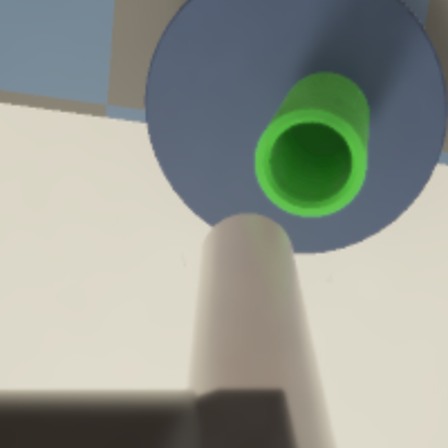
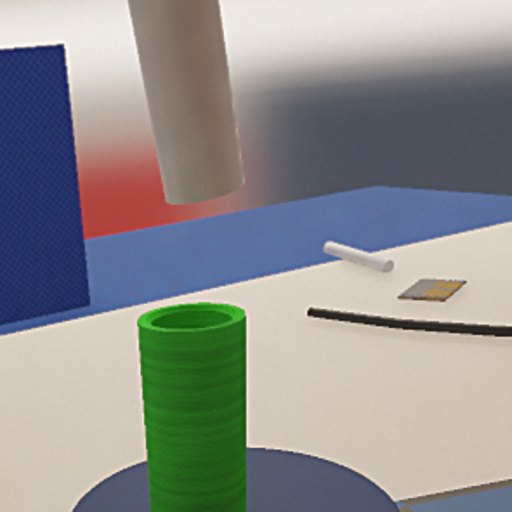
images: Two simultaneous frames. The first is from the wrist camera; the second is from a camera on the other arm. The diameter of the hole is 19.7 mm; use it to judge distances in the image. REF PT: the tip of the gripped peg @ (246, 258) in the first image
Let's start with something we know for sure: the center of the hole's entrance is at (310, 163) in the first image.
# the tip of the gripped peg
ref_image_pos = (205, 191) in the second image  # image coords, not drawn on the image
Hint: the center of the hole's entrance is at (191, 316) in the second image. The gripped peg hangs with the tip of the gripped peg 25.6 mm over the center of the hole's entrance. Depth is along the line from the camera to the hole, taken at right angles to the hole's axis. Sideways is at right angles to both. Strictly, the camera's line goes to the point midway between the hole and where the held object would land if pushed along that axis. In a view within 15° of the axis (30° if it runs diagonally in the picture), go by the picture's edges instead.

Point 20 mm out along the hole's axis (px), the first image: (302, 188)
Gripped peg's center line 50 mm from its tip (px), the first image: (253, 370)
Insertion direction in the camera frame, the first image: [0.00, -0.22, 0.97]
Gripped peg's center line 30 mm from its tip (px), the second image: (181, 51)
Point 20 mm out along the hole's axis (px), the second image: (187, 228)
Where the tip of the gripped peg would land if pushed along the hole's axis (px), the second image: (207, 297)
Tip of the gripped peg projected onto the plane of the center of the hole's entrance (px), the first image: (263, 218)

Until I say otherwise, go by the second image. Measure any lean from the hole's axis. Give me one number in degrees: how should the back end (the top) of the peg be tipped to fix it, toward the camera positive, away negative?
-6°

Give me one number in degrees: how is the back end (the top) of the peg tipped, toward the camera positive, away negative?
+6°

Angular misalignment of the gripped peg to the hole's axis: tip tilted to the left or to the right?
Right

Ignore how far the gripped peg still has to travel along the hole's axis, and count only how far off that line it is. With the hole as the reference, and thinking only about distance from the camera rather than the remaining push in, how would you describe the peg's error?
Further from the camera than the target

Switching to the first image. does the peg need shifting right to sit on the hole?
yes
